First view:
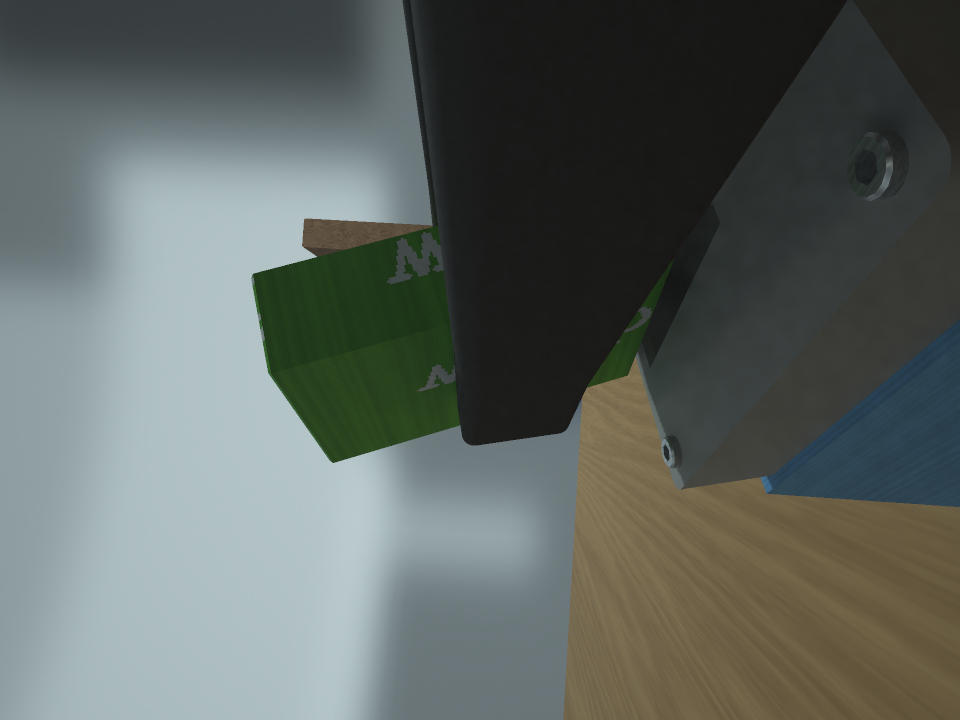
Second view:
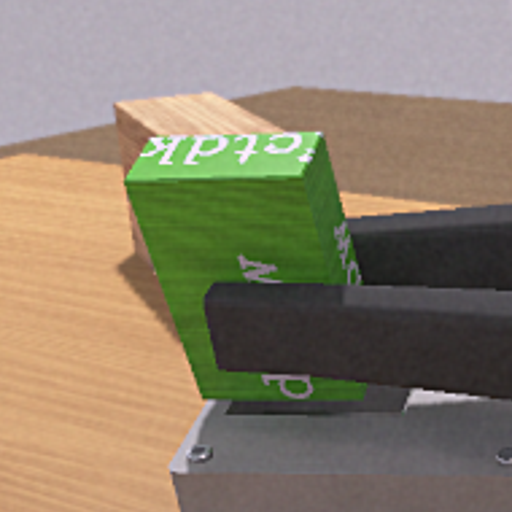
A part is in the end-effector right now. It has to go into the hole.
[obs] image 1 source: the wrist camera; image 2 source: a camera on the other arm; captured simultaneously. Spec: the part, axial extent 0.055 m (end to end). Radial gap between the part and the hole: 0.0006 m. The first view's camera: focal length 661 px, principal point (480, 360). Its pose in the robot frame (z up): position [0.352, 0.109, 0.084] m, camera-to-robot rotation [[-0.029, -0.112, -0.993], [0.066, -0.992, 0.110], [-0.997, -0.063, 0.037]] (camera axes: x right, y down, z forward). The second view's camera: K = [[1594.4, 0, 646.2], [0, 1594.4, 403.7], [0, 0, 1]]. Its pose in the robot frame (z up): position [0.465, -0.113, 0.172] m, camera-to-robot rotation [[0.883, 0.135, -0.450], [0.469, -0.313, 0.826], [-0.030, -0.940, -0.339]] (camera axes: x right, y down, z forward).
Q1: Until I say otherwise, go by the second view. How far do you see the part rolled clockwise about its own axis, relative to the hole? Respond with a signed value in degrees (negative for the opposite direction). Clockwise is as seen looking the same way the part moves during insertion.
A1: 1
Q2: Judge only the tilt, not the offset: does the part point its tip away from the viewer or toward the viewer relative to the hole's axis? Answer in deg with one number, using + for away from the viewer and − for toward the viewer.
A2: 7
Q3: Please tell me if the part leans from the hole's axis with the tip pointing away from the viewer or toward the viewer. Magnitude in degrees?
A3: 7 degrees away
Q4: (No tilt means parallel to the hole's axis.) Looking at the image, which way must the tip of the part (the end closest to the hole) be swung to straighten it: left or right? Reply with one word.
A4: left
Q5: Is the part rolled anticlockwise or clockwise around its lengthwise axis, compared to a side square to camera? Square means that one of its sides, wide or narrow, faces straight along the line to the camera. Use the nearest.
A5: Clockwise
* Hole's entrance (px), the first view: (660, 256)
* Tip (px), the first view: (629, 286)
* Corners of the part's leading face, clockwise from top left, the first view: (630, 179), (673, 260), (629, 371), (598, 305)
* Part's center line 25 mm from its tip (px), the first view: (483, 327)
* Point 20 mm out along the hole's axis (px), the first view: (534, 272)
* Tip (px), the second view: (292, 377)
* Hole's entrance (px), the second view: (325, 390)
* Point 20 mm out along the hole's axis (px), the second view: (309, 309)
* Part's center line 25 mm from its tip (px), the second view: (263, 282)
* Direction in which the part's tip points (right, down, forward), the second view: [0.09, 0.75, 0.65]
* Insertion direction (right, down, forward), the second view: [0.05, 0.84, 0.54]
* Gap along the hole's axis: 3.9 mm
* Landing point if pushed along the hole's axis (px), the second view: (295, 392)
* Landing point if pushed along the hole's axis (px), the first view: (652, 283)
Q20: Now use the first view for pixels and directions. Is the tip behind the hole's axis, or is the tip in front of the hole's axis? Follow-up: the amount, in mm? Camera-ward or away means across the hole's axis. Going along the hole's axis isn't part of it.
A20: 4.9 mm behind
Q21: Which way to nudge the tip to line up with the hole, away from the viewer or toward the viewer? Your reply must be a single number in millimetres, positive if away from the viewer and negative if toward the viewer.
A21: -4.9
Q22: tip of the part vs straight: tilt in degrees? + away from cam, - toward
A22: +3°
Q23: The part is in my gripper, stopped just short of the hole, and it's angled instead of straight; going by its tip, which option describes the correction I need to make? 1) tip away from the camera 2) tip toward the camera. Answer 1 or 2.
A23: 2
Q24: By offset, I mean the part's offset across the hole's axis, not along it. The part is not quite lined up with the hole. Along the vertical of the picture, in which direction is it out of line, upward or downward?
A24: Downward
